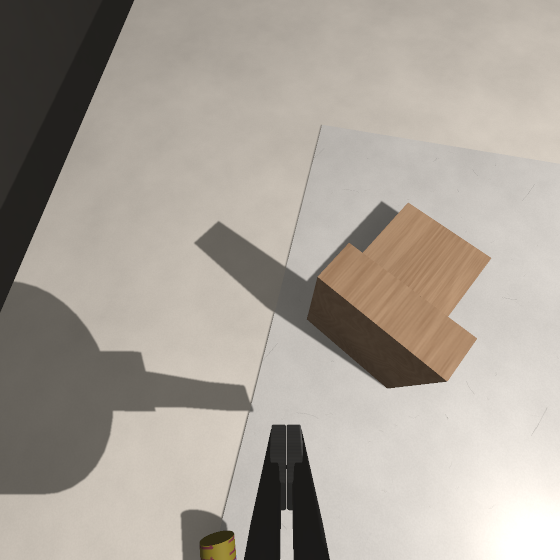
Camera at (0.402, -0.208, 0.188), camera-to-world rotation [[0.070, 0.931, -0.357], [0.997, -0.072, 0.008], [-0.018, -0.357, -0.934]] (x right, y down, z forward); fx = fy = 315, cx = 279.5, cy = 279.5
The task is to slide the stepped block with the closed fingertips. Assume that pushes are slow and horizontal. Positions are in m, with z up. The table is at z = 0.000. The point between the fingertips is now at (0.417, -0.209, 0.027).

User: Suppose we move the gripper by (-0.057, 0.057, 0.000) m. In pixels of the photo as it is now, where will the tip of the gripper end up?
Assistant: (385, 307)

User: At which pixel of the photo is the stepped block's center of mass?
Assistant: (389, 302)

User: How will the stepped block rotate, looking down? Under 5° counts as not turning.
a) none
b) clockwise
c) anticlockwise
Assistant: a

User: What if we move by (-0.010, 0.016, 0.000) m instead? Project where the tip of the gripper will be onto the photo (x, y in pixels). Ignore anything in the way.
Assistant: (319, 410)

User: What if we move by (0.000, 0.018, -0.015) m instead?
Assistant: (322, 430)

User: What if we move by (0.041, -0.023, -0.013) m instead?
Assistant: (242, 538)

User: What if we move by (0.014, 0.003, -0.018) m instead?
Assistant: (295, 461)

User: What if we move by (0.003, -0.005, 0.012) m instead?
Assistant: (275, 446)

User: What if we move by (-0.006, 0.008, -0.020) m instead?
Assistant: (301, 418)

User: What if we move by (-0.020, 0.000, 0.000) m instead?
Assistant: (283, 389)
